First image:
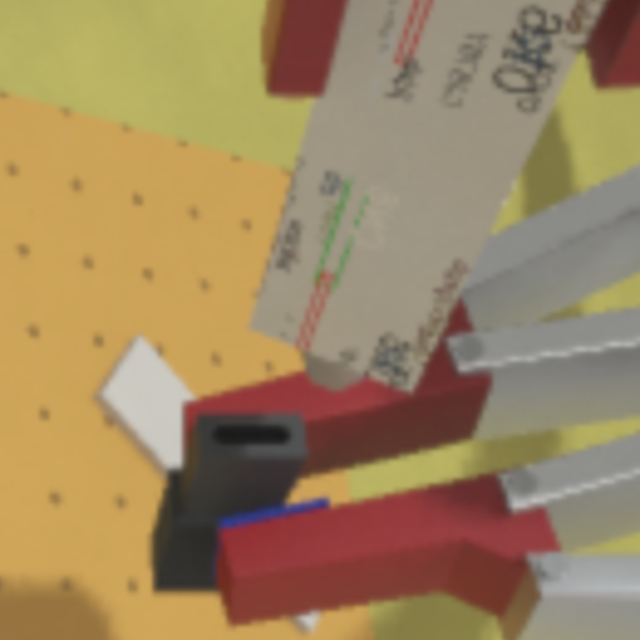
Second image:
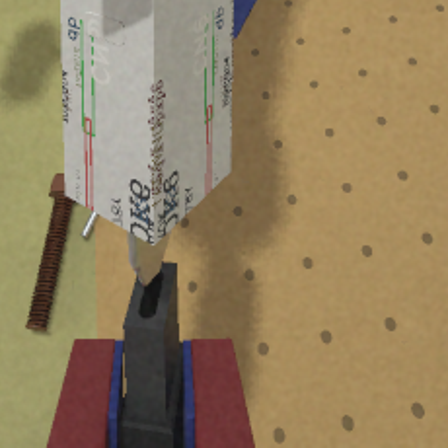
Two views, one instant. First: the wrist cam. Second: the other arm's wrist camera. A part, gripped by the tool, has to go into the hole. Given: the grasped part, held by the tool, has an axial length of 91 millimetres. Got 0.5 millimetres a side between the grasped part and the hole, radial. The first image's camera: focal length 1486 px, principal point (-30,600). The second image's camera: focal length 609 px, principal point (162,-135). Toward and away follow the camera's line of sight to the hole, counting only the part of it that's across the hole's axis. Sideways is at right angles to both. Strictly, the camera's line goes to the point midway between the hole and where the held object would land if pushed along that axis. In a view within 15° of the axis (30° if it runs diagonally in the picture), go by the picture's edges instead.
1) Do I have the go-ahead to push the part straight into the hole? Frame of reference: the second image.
No. Roll the part 27° counterclockwise, as seen from its tail end. Move the part 9.2 mm away from the camera. Then guide it straight in.
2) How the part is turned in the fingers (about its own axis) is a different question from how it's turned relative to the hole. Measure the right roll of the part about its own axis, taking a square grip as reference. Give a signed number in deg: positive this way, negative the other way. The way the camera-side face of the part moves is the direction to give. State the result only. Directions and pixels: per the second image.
-27
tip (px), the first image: (324,384)
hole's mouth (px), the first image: (251,434)
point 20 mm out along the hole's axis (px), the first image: (276,364)
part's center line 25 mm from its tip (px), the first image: (365,280)
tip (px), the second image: (150,277)
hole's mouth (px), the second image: (151,292)
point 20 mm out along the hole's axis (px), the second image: (148,202)
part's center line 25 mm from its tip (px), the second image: (150,153)
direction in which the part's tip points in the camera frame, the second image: [0.00, 0.99, 0.13]
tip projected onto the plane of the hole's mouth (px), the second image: (152,332)
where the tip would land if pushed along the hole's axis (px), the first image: (308,423)
